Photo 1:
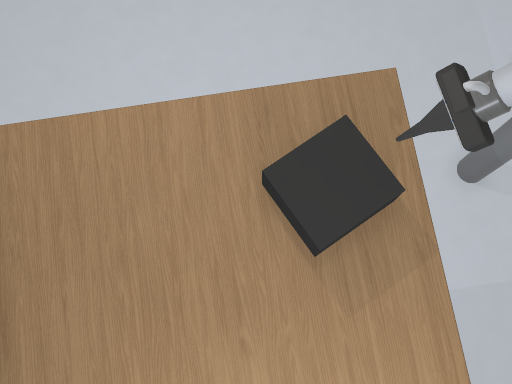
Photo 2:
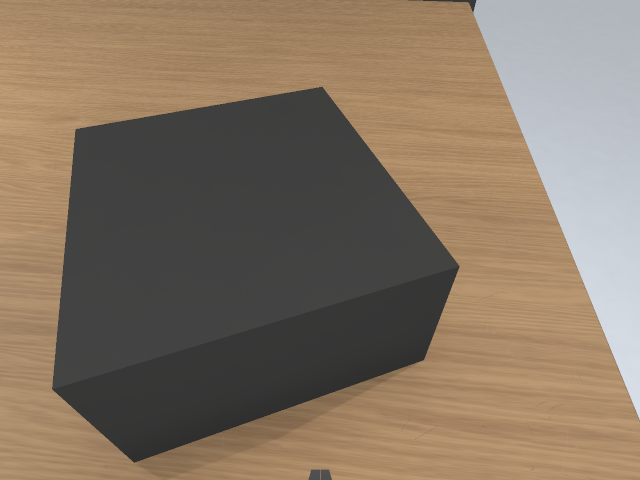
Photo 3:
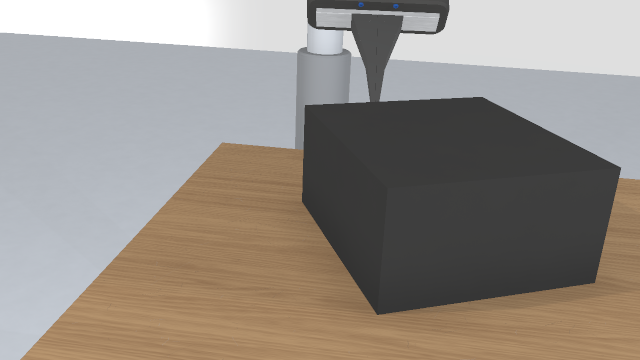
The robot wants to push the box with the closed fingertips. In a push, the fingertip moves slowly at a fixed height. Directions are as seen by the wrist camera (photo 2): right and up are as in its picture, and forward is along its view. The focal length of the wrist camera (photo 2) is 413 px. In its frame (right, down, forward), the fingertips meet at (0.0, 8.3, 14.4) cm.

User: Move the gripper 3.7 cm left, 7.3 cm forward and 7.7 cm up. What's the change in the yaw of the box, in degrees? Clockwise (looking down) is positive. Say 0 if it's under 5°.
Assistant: 0
